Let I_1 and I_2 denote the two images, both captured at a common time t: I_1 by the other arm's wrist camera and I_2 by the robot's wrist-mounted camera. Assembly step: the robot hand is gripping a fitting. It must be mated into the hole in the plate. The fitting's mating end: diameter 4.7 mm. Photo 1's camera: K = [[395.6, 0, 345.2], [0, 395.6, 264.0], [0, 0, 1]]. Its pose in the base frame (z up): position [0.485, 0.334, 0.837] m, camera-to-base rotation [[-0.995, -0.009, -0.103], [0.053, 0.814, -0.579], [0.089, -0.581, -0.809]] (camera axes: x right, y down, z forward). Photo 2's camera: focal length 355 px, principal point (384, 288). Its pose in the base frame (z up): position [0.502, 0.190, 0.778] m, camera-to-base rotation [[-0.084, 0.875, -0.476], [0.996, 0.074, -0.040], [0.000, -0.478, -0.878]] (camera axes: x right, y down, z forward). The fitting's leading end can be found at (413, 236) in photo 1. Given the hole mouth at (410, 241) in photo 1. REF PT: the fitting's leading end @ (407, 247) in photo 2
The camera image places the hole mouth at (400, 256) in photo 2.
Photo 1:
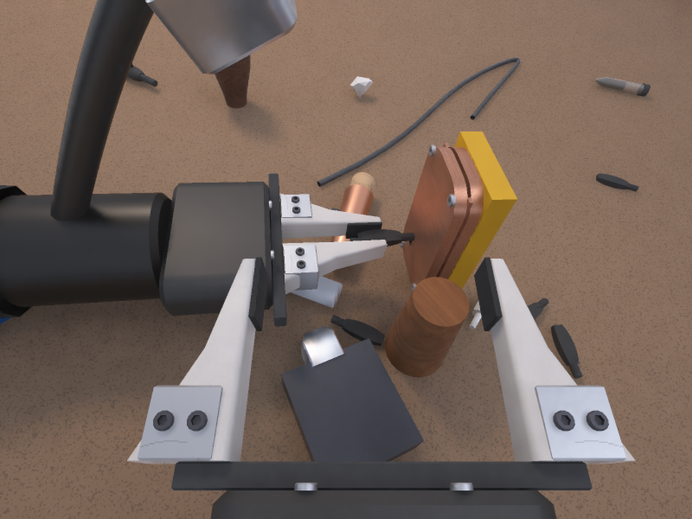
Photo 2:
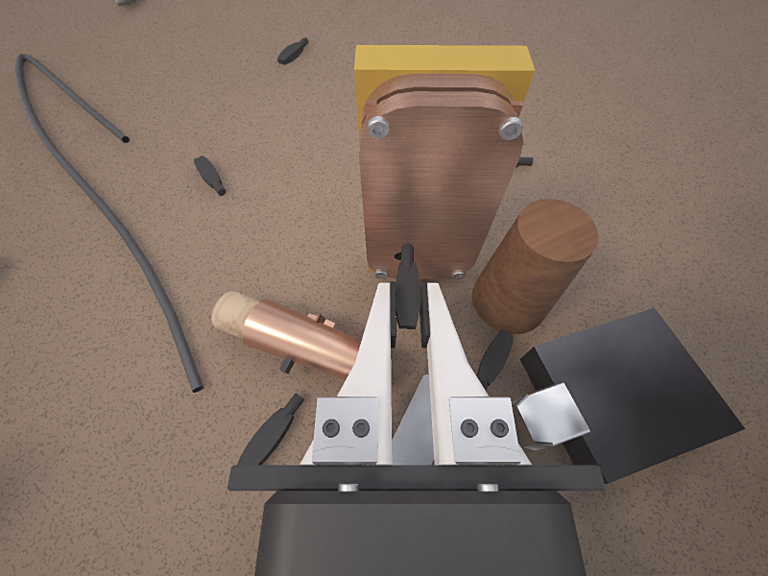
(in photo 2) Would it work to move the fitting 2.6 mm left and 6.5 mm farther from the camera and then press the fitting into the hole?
Yes. It's already straight, so go ahead.
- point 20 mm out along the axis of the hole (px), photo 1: (377, 242)
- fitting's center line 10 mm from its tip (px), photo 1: (396, 237)
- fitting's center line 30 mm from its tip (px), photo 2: (407, 321)
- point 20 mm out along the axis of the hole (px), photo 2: (401, 301)
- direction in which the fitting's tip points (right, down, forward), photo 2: [0.03, -0.89, 0.45]
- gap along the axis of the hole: 0.2 mm
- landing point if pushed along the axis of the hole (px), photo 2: (407, 246)
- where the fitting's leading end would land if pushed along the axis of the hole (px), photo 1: (413, 236)
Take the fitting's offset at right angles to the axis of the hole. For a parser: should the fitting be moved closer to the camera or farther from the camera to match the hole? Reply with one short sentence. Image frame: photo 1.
It should be moved farther from the camera.
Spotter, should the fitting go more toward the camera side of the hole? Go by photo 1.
No
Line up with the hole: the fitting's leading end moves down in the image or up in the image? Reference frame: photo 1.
down
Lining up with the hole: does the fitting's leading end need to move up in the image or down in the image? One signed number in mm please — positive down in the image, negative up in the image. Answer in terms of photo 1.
+2.4
